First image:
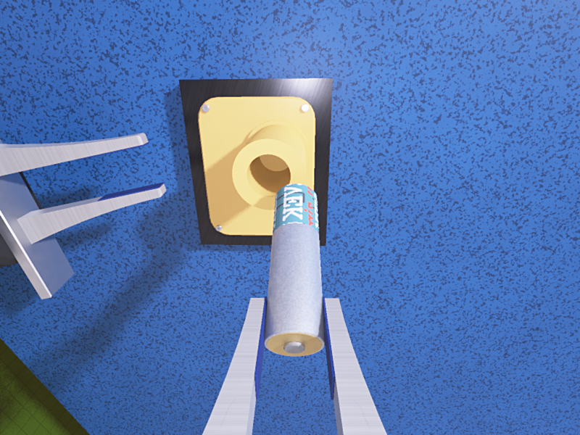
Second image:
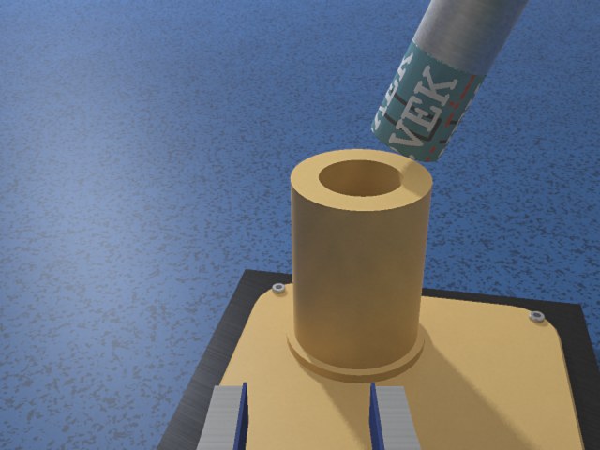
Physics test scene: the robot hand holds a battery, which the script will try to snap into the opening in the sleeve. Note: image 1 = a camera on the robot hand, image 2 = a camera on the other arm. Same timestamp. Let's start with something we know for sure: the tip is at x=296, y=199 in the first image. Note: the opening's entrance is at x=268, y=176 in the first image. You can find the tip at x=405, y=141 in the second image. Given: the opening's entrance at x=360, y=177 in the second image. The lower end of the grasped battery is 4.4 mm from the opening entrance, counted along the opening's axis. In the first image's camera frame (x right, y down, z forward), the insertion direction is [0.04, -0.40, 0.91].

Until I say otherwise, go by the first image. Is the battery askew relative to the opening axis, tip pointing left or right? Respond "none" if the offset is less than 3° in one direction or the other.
left
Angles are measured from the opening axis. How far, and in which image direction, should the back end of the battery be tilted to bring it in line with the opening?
5° to the left
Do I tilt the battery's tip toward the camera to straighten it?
No.
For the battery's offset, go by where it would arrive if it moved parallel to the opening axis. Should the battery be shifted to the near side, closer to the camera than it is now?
Yes
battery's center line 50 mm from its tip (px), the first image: x=294, y=300
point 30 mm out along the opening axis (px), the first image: x=260, y=200
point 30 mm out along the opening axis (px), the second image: x=365, y=46
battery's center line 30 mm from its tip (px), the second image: x=466, y=25
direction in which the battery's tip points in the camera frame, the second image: [-0.36, 0.78, 0.52]
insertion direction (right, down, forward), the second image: [0.01, 0.87, 0.50]
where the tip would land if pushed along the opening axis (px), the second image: x=403, y=158
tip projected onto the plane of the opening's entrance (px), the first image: x=296, y=195
